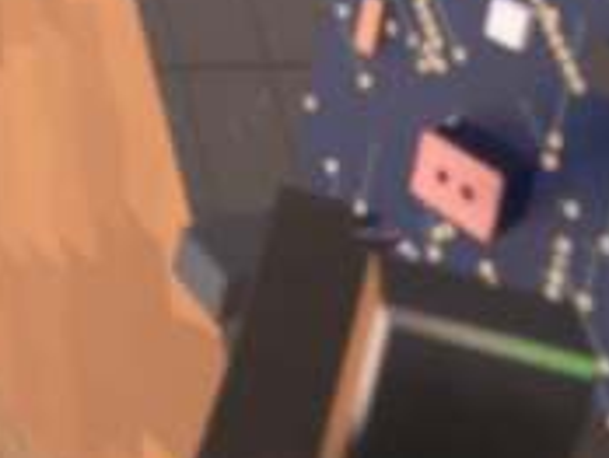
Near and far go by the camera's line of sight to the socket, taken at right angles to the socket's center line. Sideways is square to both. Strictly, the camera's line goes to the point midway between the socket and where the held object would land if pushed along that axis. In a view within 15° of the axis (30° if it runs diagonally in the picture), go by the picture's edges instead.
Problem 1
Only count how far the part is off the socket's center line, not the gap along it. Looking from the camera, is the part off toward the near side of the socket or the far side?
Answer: Far side

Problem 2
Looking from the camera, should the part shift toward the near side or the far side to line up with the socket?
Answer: Near side

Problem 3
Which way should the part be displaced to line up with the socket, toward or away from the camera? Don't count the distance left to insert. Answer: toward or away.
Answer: toward

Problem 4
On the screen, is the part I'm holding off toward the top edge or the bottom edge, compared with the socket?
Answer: bottom

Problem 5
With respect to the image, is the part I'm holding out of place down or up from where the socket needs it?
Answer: down

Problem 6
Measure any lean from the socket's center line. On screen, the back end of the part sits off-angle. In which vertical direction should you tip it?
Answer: Down

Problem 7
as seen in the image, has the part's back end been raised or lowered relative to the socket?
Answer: it's been raised.

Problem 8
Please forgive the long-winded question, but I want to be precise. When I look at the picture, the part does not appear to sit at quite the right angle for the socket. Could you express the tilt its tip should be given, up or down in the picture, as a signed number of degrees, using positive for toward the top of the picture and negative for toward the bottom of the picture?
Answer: +7°

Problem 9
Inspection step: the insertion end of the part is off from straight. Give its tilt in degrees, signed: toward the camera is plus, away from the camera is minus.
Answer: 2°
